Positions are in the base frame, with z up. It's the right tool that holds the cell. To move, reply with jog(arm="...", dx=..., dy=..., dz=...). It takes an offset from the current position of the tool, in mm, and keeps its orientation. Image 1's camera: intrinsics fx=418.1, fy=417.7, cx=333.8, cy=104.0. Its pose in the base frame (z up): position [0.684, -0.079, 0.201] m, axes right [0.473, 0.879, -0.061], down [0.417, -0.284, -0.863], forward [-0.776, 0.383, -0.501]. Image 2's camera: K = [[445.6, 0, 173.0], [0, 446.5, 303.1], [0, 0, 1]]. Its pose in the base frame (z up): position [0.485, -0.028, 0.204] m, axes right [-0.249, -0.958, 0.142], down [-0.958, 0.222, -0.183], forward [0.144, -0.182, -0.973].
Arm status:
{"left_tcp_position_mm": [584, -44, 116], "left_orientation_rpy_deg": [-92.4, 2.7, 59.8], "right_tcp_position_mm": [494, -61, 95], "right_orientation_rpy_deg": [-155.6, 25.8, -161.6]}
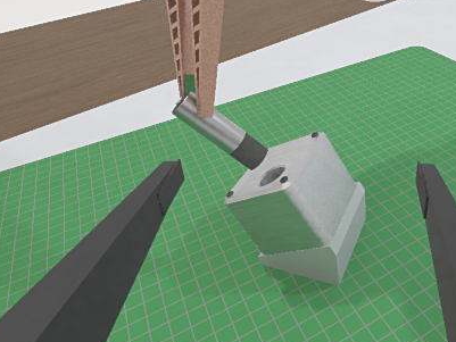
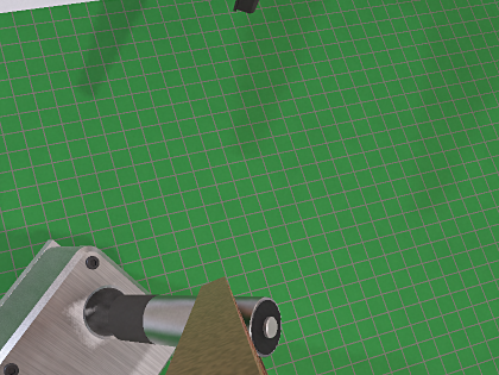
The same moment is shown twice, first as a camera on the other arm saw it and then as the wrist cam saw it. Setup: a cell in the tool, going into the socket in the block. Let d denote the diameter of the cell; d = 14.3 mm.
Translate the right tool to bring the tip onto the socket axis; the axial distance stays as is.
jog(arm="right", dx=0, dy=0, dz=0)
